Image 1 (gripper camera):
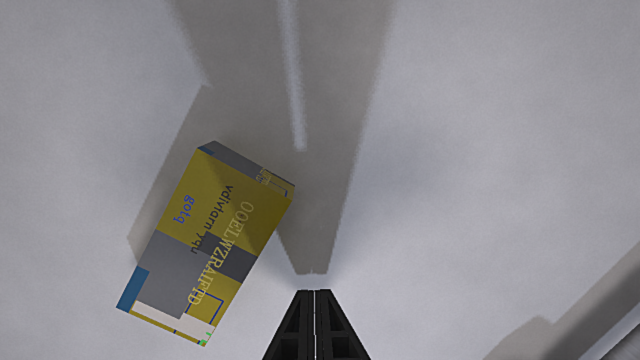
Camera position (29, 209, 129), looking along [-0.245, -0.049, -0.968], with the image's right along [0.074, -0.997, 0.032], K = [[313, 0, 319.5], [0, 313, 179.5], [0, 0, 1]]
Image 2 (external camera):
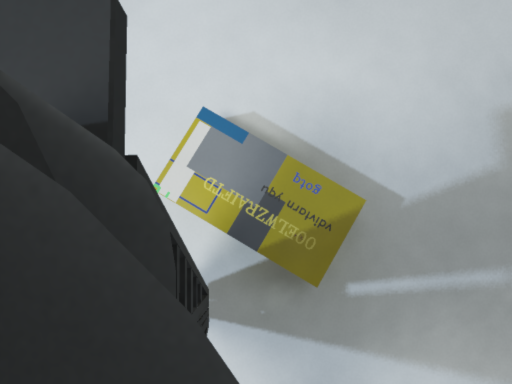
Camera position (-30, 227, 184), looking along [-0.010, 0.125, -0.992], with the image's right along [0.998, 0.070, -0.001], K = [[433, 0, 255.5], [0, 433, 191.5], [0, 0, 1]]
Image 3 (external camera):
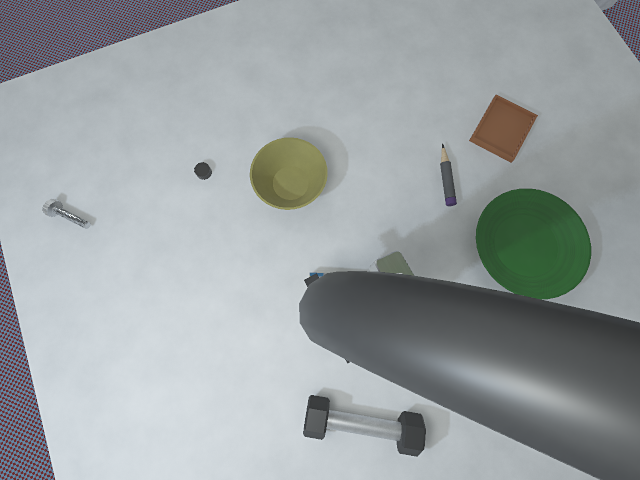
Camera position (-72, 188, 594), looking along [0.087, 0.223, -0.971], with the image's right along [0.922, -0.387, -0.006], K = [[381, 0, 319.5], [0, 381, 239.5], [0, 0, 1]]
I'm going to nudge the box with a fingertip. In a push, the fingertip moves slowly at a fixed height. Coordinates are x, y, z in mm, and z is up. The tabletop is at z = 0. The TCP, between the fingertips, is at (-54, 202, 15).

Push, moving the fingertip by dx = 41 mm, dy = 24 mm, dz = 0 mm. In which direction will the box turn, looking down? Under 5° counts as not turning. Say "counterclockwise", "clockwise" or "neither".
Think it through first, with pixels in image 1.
The push goes from (314, 306) to (260, 211).
In image 1, it goes mostly up.
The center of mass is at (209, 243). Projected to the push's height, it's at (205, 248).
The push's line passes right of the center of mass.
Pushing up, right of the center of mass, turns it counterclockwise.
Answer: counterclockwise

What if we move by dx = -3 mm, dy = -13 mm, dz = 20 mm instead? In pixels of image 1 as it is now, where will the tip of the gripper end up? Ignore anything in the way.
(350, 351)

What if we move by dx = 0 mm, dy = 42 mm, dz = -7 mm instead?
(216, 292)
